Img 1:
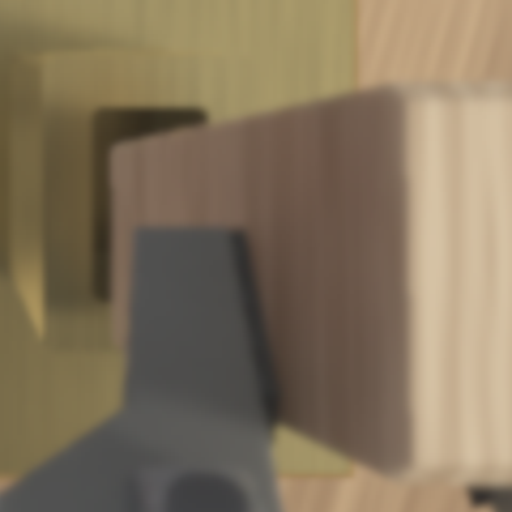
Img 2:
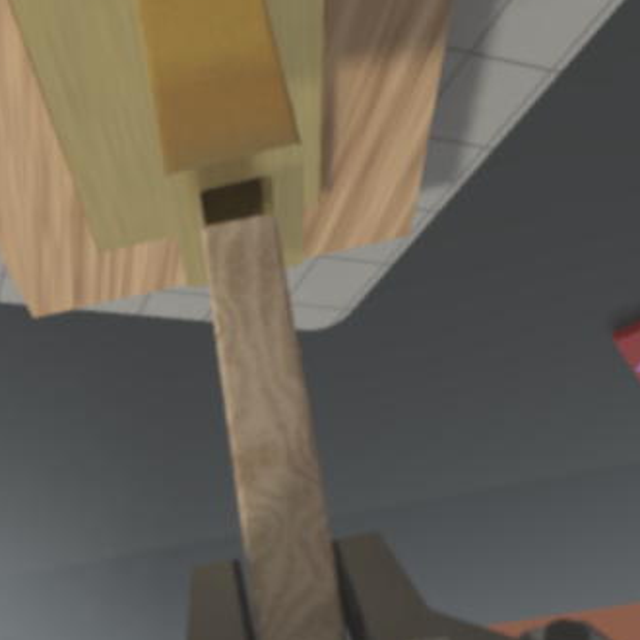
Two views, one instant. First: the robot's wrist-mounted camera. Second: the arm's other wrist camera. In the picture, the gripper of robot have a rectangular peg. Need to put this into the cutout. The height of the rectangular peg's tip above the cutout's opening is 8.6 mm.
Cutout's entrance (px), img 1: (150, 204)
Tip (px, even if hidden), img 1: (170, 245)
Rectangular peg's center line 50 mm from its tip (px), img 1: (300, 259)
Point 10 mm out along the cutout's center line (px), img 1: (164, 214)
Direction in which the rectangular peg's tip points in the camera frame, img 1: [-0.07, 0.05, 1.00]
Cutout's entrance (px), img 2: (239, 224)
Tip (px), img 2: (241, 251)
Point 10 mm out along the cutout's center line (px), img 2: (248, 268)
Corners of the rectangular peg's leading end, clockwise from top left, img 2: (207, 225), (269, 213), (271, 274), (217, 284)
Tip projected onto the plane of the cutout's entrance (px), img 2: (233, 212)
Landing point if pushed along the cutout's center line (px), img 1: (157, 235)
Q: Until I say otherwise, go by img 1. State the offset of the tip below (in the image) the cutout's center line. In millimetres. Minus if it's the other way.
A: 3.3
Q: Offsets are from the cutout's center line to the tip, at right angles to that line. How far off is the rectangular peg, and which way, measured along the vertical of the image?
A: 3.3 mm toward the bottom
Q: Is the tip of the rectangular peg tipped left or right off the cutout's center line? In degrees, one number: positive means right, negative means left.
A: -2
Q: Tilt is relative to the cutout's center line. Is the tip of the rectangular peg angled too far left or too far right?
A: Too far left
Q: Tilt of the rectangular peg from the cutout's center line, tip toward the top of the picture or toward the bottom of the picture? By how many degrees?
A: Down, 6°
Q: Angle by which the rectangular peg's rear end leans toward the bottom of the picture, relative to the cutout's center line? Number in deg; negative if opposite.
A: -6
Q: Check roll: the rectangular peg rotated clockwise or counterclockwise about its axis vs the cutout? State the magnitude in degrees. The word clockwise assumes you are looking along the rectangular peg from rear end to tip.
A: 0°
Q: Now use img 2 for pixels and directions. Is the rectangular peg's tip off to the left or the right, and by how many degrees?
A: The right, 2°
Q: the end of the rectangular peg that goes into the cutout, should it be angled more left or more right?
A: left
